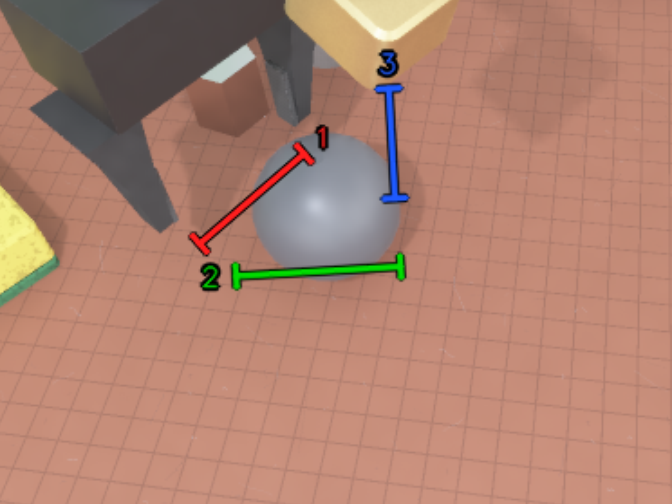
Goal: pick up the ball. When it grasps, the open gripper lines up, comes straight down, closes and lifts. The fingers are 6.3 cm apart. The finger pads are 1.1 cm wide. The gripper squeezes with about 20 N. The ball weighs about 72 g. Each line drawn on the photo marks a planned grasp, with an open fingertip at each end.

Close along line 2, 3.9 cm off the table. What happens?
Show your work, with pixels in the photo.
Open fingertips: (236, 276) and (400, 266)
Way in: clear.
Between the pads: nothing. They close 0.3 cm to the side of it.
Answer: The fingers miss it, and close on air.
